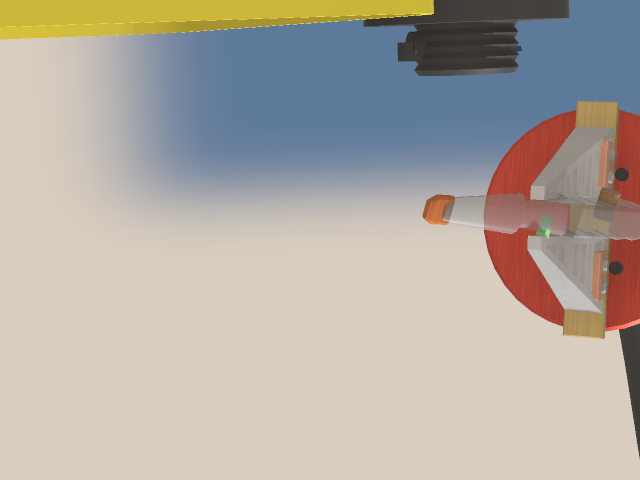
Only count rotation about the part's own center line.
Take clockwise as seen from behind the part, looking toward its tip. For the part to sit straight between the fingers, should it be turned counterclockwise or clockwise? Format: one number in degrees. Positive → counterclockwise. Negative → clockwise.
-17.7

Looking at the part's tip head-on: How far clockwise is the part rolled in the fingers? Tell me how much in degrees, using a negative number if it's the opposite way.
+17.7
